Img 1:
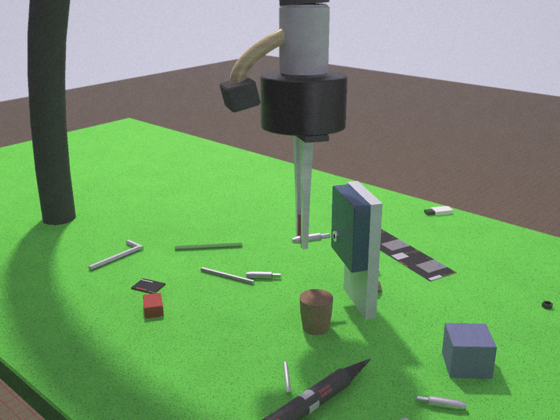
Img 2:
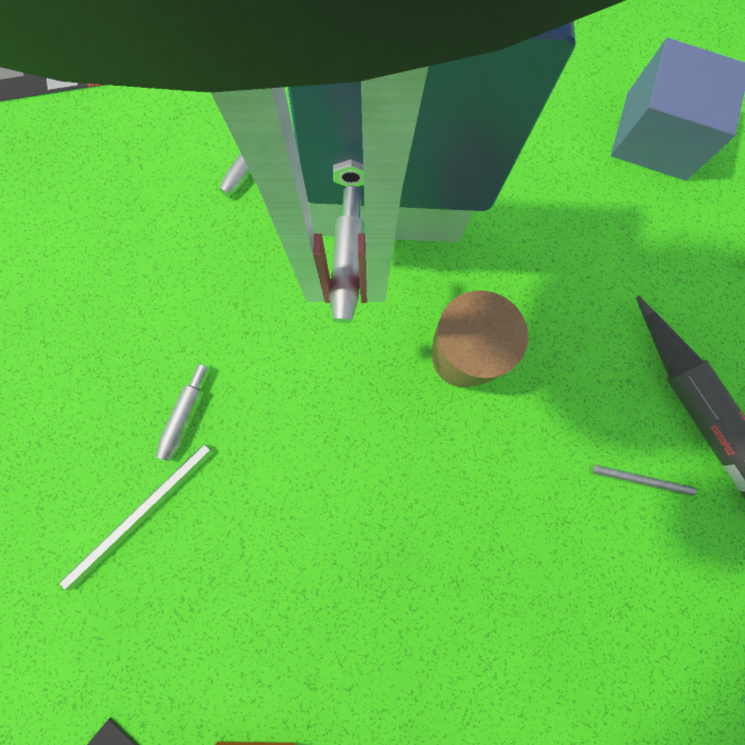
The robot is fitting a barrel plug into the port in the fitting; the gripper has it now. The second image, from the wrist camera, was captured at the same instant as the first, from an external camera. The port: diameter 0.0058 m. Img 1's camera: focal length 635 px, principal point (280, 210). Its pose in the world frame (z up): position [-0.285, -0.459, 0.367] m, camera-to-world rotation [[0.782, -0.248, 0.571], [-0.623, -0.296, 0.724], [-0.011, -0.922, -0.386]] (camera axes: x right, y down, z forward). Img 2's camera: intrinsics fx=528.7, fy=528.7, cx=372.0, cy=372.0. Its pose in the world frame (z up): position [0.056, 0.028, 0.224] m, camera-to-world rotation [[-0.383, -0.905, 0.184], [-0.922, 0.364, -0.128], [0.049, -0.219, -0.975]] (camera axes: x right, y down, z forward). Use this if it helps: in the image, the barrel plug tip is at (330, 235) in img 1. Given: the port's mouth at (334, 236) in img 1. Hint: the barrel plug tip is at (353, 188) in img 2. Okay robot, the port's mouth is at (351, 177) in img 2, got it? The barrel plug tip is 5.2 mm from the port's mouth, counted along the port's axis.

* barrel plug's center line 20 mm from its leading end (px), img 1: (312, 238)
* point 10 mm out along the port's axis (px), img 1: (325, 237)
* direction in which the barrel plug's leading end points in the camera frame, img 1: [0.98, -0.14, 0.17]
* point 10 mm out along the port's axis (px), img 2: (350, 206)
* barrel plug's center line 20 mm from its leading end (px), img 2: (347, 250)
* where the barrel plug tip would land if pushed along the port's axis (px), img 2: (353, 173)
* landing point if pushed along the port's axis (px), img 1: (334, 234)
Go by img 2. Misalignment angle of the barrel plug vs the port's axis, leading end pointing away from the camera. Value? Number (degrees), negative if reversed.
-3
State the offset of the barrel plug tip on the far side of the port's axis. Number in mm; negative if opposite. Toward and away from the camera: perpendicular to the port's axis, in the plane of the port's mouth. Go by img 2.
-2.3
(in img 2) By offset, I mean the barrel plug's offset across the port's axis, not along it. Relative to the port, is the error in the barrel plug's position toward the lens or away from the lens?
Toward the lens
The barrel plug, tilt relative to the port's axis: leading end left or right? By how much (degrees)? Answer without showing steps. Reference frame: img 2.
3 degrees right
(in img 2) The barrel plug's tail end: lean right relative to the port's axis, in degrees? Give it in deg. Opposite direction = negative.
-3
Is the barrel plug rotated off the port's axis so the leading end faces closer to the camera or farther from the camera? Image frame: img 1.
closer
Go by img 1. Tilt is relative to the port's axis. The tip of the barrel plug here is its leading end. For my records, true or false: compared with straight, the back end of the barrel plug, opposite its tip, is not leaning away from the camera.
False
